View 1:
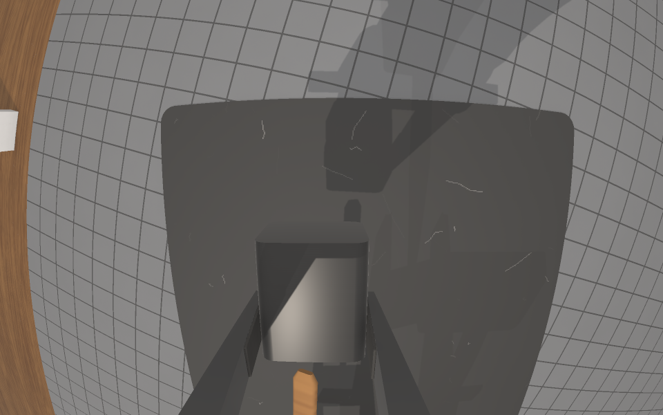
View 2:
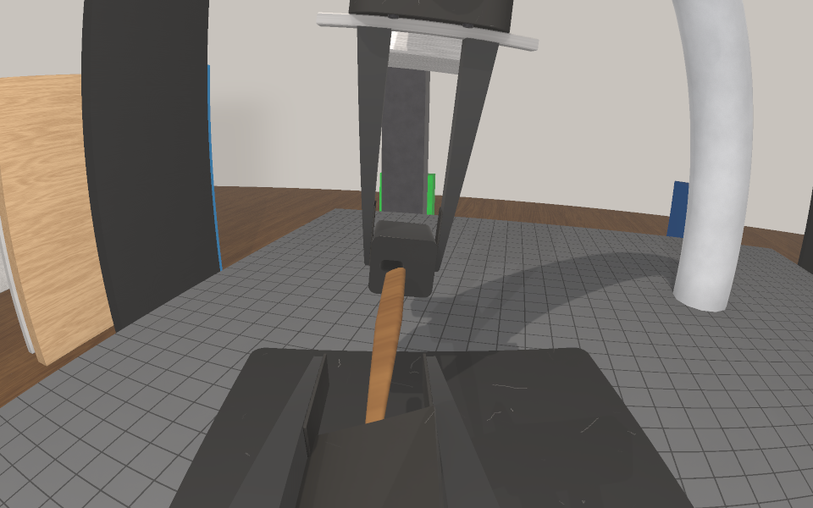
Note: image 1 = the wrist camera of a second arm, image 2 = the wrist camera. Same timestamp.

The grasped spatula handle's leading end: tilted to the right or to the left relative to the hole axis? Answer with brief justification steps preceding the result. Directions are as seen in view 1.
Leading end at [305, 371]
10 mm back along its center line: [305, 392]
If it were straight, that would be at [306, 392]
The difference has a component of 1.3 px to the left
At about 2.65 px/mm, that's 1.3 / 2.65 = 0.5 mm
Its back end leans asin(0.5 / 10) = 3° that way, so its leading end points to the right
So: Right

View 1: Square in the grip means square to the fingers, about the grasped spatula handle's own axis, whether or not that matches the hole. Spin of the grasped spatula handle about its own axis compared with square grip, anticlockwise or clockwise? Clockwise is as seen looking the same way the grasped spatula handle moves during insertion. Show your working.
Across its leading end, its midline runs from [298, 369] to [312, 374]
Square in the fingers, that would run from [297, 370] to [313, 372]
So it's rolled about 20° anticlockwise
So: Anticlockwise

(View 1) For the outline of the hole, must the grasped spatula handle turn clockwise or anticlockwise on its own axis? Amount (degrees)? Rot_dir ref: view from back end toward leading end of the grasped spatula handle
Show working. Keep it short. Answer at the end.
Across its leading end, its midline runs from [298, 369] to [312, 374]
Matched to the hole, that would run from [297, 371] to [313, 372]
So it's rolled about 26° anticlockwise
So: Clockwise, 26 deg

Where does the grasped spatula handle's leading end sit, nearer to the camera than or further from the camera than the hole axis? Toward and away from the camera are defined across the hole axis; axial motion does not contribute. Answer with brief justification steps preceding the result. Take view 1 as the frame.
View 1: leading end at [305, 371], hole at [299, 338]
View 2: leading end at [396, 270], hole at [391, 266]
Let g be the gap along the axis, d the offset away from view 1's camera, and s the offset to the right in view 1
s ≈ 1.7 mm
In view 1 it looks 12.5 mm out along the axis: 0.87 g - 0.5 d = 12.5
In view 2 it looks 2.2 mm out along the axis: 0.3 g + 0.94 d + 0.17 s = 2.2
Solving: g = 13.1 mm, d = -2.2 mm
So: Nearer
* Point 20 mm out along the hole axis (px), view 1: [301, 382]
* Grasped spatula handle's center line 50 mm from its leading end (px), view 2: [390, 312]
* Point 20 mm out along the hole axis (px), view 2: [391, 279]
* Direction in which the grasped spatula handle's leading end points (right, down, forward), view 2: [0.02, -0.27, 0.96]
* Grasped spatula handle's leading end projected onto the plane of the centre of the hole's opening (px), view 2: [395, 262]
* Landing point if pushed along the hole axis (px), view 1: [304, 341]

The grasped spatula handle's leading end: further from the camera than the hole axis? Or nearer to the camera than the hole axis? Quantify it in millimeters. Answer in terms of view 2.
Nearer, 1.8 mm
